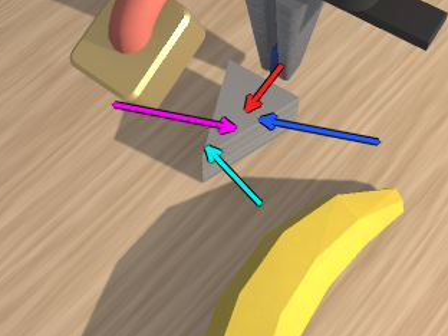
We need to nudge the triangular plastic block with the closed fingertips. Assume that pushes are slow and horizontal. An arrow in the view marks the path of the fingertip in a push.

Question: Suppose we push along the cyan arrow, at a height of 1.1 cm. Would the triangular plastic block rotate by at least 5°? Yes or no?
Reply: Yes
